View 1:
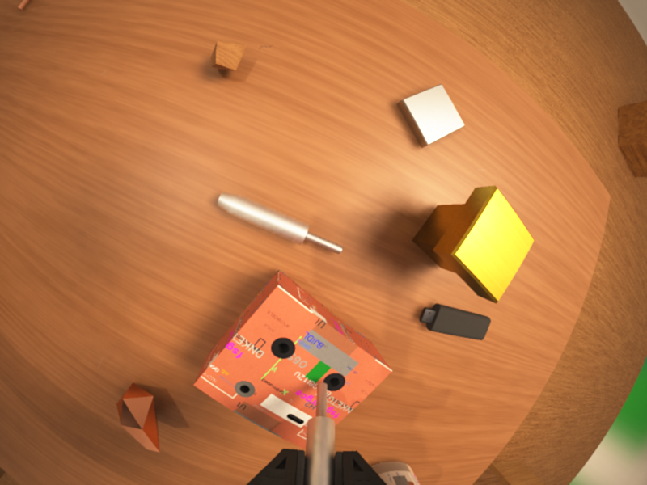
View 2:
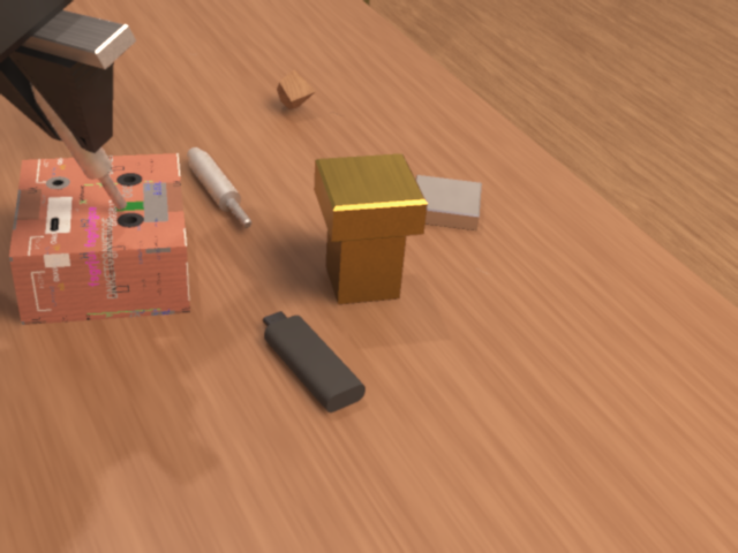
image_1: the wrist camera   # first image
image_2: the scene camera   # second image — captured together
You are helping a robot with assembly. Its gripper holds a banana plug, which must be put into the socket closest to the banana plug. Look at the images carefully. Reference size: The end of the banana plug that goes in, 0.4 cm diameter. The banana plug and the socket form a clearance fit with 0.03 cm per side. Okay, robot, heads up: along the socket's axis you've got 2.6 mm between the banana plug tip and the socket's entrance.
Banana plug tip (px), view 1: (322, 384)
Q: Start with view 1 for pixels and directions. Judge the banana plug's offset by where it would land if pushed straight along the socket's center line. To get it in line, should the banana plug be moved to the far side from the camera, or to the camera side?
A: To the far side from the camera, 3 mm.
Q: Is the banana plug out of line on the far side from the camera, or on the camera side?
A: On the camera side, 3 mm.
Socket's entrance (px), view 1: (334, 382)
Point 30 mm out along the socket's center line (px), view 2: (123, 145)
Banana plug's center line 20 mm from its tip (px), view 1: (320, 427)
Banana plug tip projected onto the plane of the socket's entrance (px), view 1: (321, 380)
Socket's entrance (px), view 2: (130, 220)
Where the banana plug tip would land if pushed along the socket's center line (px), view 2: (123, 212)
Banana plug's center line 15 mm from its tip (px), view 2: (102, 175)
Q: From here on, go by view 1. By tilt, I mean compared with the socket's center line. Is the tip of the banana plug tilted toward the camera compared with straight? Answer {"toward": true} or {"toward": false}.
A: {"toward": true}
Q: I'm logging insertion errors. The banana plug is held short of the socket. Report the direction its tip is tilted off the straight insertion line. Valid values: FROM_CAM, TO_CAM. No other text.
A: TO_CAM
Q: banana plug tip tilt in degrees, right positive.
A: 14
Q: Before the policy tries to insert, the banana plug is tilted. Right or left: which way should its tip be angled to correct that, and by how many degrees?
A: Left, 14 degrees
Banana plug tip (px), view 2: (122, 206)
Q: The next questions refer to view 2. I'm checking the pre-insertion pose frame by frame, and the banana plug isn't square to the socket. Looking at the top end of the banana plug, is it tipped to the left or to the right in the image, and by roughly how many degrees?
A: To the left, about 21°
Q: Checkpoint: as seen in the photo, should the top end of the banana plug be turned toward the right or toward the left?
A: right
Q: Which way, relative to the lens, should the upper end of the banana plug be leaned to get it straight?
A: Away from the lens
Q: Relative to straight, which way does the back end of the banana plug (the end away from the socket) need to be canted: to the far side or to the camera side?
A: Far side
